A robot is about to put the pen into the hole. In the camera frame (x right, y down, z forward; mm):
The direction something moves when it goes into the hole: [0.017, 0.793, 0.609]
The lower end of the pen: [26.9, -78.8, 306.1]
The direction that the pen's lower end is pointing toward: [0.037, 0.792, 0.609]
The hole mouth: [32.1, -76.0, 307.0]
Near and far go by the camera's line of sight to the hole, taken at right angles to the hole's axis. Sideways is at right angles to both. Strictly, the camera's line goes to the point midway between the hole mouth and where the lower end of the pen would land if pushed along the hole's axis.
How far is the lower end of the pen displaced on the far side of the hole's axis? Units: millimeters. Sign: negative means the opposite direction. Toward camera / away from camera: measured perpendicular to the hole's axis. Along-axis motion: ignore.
0

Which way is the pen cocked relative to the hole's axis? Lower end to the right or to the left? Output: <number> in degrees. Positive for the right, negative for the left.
1.1

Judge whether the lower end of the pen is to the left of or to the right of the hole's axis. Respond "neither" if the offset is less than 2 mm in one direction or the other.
Left

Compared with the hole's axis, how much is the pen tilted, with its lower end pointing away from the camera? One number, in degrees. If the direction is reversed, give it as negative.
0.1
